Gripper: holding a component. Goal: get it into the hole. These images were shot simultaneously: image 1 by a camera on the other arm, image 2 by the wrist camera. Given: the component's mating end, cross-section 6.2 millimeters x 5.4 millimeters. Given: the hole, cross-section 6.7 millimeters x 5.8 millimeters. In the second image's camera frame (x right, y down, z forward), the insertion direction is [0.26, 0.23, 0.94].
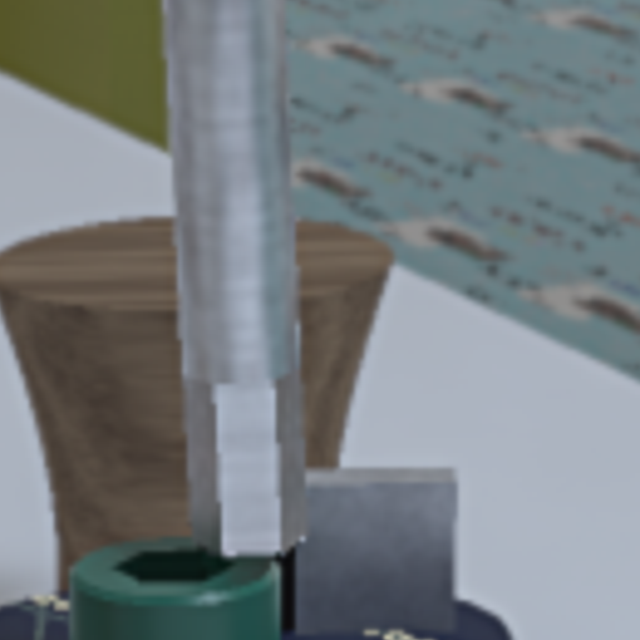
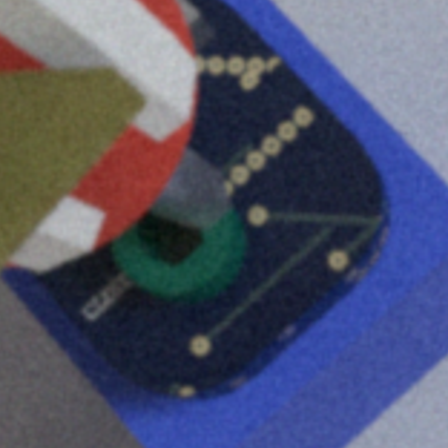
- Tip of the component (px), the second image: [199, 198]
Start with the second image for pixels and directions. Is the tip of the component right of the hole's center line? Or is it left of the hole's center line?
Right
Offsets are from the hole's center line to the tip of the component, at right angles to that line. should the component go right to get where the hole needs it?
no
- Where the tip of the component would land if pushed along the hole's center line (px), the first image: [250, 564]
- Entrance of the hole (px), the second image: [169, 231]
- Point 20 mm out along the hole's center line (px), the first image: [166, 206]
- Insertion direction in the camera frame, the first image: [0.07, 0.94, 0.32]
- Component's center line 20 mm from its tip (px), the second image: [155, 171]
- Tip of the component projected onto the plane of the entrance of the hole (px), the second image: [201, 200]
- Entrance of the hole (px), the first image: [173, 566]
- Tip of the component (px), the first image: [250, 544]
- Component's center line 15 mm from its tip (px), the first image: [237, 276]
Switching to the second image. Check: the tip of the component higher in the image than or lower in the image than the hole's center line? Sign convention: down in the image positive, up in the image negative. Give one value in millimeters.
-2.8
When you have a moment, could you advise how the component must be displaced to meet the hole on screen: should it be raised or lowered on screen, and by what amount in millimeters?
Lowered, 2.8 mm
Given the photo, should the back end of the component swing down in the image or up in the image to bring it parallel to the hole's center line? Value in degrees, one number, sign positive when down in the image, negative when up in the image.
-2
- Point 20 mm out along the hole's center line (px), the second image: [125, 199]
